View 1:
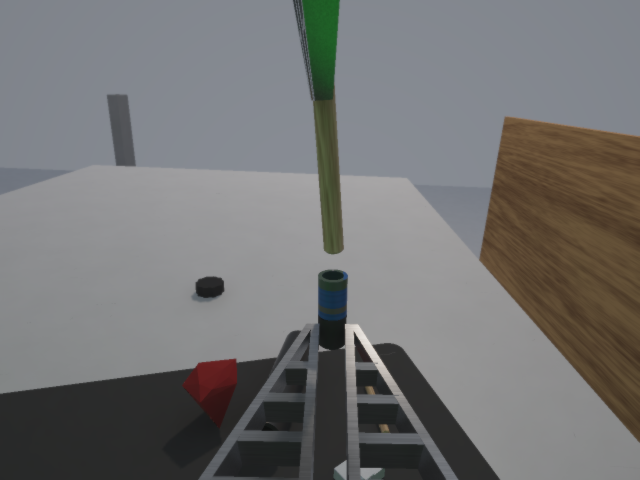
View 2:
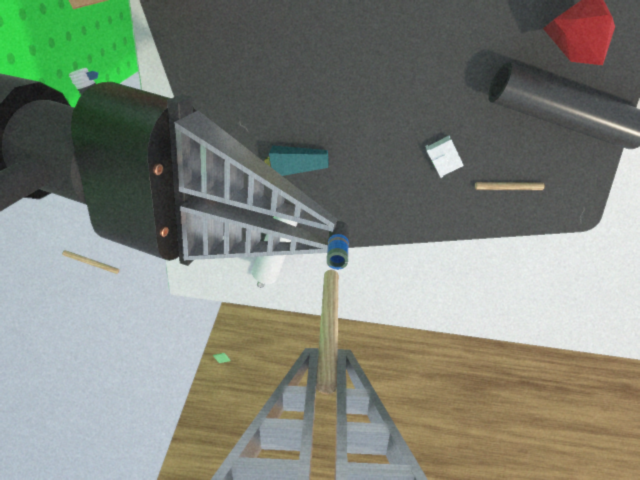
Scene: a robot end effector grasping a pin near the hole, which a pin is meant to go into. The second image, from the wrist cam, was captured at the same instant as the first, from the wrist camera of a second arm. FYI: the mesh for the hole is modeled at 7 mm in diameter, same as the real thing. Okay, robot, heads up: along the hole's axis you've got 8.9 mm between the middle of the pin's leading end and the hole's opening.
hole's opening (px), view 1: [333, 275]
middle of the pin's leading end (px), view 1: [334, 251]
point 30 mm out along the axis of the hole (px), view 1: [334, 181]
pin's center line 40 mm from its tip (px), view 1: [325, 114]
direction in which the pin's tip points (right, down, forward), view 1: [0.06, 0.94, 0.33]
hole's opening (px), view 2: [337, 261]
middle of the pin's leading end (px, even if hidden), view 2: [331, 274]
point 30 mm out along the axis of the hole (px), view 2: [334, 312]
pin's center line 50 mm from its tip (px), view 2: [327, 370]
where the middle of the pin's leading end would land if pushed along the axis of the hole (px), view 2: [332, 260]
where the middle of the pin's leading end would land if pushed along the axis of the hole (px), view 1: [333, 278]
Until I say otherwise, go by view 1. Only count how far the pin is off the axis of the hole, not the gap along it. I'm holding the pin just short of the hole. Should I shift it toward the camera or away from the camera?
I should shift it away from the camera.
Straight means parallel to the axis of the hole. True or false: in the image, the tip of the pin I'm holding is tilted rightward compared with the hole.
True
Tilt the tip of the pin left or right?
Left
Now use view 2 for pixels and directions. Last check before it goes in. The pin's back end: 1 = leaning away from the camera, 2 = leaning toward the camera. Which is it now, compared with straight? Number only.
2
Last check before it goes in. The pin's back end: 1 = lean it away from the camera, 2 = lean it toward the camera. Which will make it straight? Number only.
1
